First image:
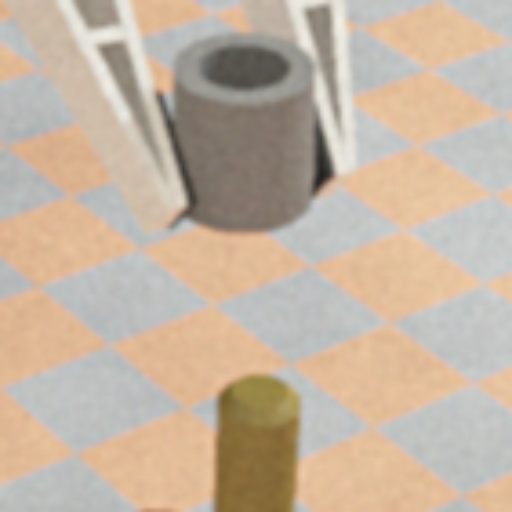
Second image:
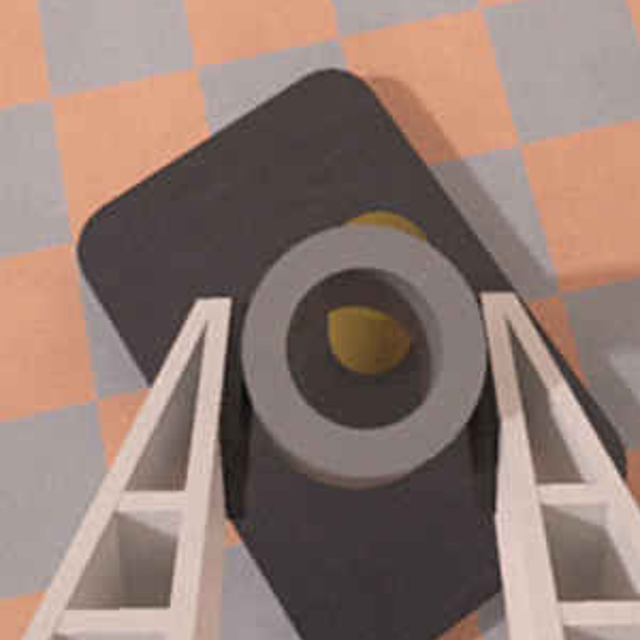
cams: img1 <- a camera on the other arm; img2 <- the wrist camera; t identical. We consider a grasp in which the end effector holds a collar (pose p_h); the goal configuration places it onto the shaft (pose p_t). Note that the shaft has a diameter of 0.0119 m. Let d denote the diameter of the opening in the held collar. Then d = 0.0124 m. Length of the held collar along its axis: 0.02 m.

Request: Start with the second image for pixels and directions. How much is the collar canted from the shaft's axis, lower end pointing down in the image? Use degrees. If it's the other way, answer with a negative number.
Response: 0.0
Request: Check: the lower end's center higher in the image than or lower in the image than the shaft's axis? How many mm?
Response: 14.5 mm lower
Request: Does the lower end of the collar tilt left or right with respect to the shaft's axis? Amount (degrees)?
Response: 1.3° left
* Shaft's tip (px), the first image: [259, 389]
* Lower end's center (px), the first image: [242, 198]
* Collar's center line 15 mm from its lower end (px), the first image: [243, 102]
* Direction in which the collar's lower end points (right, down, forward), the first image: [-0.01, 0.80, 0.60]
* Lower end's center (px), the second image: [355, 376]
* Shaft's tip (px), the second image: [381, 261]
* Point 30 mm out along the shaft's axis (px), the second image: [391, 199]
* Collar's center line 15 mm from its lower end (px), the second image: [361, 355]
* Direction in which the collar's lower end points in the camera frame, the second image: [-0.02, 0.39, 0.92]
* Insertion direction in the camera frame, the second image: [0.01, 0.39, 0.92]
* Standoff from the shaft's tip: 21.8 mm
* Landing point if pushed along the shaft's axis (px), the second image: [352, 400]
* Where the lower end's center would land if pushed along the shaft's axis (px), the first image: [237, 329]
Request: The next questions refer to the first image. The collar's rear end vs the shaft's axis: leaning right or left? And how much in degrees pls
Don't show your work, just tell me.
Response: 1.2° left
